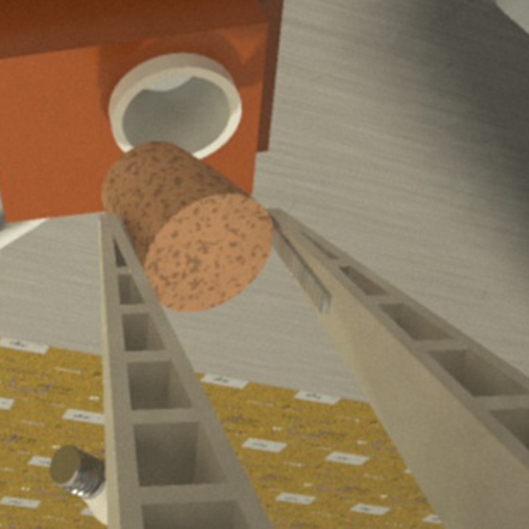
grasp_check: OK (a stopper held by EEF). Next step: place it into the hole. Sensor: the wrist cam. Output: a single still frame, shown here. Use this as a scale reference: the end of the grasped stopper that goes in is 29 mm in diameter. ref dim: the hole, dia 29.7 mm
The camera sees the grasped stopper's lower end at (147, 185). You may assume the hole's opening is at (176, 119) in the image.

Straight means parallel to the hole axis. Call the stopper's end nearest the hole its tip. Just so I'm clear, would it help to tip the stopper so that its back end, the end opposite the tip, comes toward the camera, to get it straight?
No
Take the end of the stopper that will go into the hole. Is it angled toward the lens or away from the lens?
Away from the lens
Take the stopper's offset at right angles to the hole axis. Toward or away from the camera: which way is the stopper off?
Toward the camera
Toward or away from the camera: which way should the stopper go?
Away from the camera
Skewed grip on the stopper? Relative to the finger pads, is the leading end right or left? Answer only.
Left
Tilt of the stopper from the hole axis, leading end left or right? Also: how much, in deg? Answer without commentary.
Left, 18.4°
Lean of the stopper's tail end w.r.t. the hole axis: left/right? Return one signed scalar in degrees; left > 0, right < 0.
-18.4
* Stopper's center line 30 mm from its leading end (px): (208, 253)
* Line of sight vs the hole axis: 42.0°
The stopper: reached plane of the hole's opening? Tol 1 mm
No
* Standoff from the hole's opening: 26.1 mm
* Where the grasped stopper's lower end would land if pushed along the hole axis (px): (132, 118)
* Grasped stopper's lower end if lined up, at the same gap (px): (196, 186)
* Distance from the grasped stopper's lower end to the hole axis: 12.2 mm
